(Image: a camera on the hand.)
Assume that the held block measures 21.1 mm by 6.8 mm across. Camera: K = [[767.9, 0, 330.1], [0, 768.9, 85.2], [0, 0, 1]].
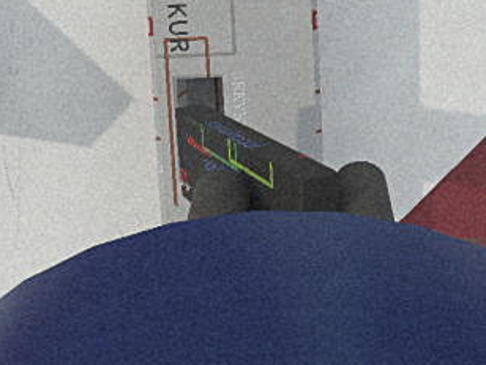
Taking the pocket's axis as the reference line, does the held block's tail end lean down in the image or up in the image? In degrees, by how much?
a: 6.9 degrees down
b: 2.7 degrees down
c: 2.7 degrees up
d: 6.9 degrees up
b
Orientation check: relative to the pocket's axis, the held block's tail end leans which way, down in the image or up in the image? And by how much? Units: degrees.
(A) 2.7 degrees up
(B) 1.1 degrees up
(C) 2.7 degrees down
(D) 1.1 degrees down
C
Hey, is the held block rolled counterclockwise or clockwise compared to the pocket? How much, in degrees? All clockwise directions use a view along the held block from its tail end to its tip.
1.6 degrees counterclockwise
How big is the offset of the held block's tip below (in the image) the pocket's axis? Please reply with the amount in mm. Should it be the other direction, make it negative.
1.2
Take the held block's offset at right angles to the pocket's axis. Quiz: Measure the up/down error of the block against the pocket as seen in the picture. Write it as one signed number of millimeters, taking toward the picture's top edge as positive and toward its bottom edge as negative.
-1.2 mm
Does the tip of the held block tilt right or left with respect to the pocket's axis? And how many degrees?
26.4 degrees left
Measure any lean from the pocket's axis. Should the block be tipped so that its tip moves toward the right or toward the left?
Its tip should move toward the right.
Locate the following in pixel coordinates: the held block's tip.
(191, 149)
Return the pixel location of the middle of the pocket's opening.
(201, 127)
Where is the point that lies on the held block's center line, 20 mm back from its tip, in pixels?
(223, 170)
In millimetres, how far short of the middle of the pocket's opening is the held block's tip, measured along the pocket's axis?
Can't tell exactly when looking along the axis: probably 4 to 26 mm. A side view would help.
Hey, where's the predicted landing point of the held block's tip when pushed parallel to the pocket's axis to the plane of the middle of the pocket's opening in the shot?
(203, 132)
